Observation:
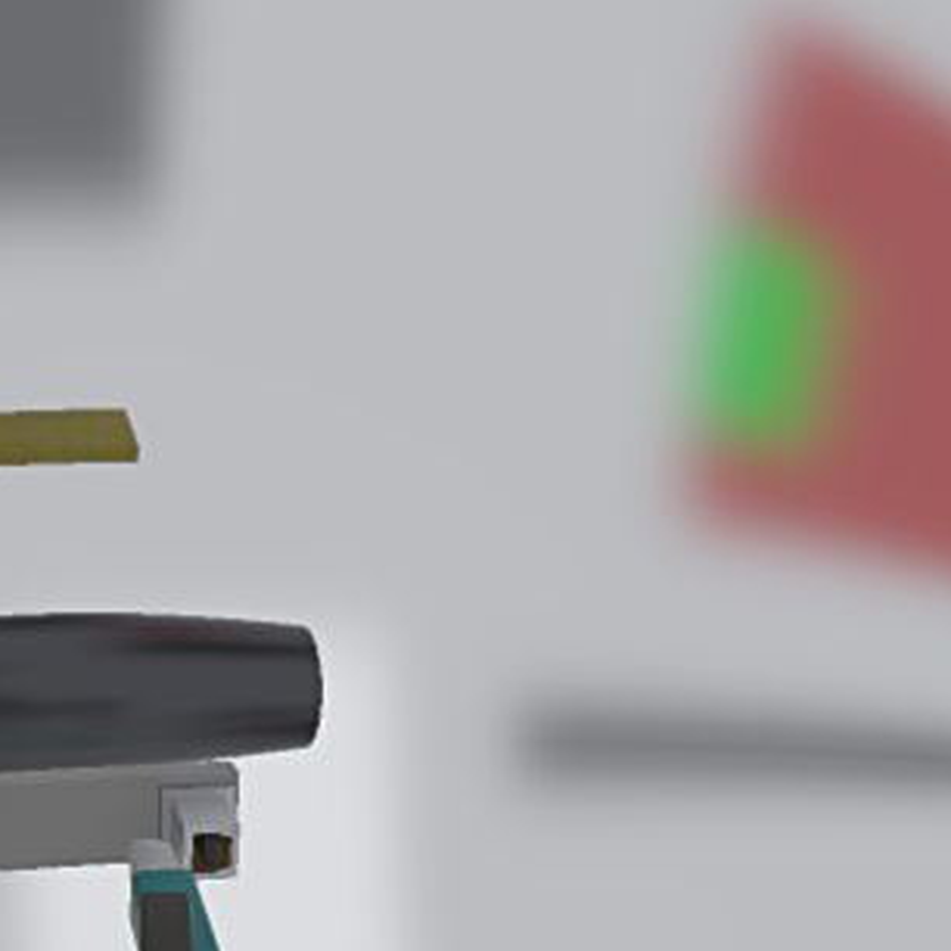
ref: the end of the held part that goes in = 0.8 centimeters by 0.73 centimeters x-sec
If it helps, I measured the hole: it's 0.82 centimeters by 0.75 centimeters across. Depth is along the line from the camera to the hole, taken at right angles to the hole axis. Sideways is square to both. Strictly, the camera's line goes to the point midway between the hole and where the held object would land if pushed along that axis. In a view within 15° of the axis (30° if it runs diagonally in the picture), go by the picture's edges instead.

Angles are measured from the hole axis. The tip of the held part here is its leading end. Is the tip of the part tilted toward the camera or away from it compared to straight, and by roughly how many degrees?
Toward the camera, 7°
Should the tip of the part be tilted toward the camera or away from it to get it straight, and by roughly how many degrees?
Away from the camera, 7°
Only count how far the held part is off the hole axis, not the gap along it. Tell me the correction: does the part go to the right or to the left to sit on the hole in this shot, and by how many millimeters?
To the right, 10.7 millimeters
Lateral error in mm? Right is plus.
-10.7 mm
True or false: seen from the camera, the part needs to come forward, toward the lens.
False
